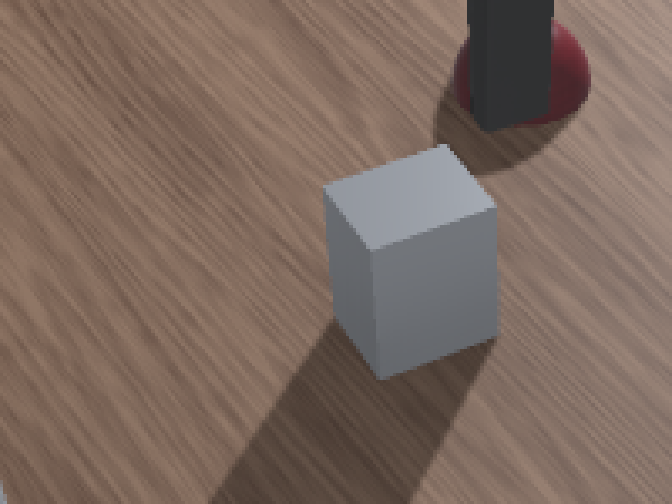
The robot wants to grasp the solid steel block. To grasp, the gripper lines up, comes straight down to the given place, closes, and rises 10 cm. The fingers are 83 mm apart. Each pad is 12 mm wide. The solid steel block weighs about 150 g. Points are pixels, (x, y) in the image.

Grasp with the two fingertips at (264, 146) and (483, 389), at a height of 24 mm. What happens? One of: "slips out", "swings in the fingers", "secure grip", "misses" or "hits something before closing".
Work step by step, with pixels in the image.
Way in: clear.
The fingers overlap it by 10 mm from their tips.
Width at the pads: 21 mm
Once gripped, the pads press on it head-on.
Weight: about 150 g
Center of mass: (412, 262), 11 mm horizontally from the middle of where it's gripped
The pads can hold that.
Answer: secure grip
